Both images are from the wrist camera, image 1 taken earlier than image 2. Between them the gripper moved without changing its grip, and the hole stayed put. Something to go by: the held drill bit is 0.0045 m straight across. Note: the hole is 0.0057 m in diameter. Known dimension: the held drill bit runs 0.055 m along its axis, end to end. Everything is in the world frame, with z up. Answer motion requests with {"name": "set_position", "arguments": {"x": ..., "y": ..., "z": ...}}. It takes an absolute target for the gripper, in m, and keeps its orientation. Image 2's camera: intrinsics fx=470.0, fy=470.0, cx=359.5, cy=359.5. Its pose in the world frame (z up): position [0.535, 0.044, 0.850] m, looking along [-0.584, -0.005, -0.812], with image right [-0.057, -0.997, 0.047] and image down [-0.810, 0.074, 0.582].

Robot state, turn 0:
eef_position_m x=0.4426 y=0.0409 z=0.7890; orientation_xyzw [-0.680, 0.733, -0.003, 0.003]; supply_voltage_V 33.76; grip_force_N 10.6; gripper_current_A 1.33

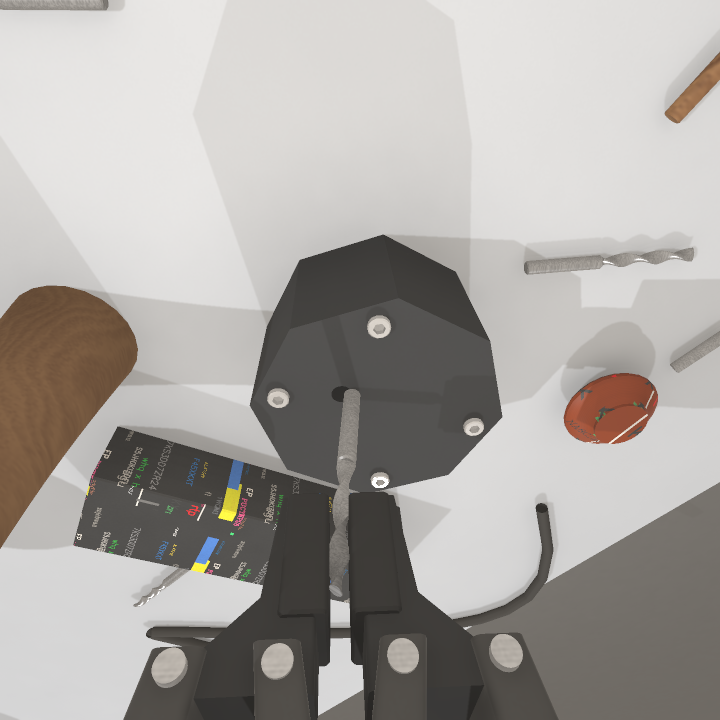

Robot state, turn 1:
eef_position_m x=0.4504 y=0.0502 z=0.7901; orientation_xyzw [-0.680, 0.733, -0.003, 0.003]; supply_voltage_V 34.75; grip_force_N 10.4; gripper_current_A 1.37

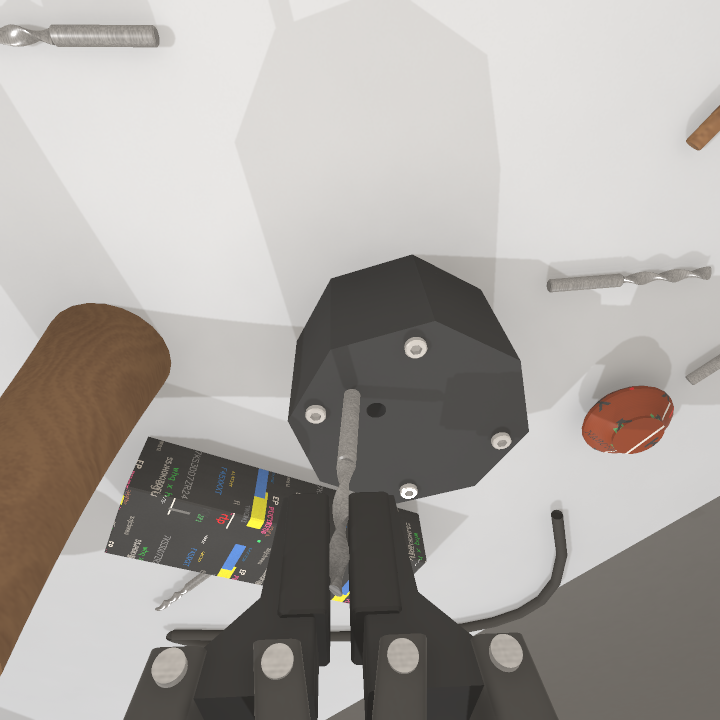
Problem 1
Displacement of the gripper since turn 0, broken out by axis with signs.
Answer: x=0.0078 y=0.0093 z=0.0011

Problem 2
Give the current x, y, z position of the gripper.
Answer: x=0.4504 y=0.0502 z=0.7901
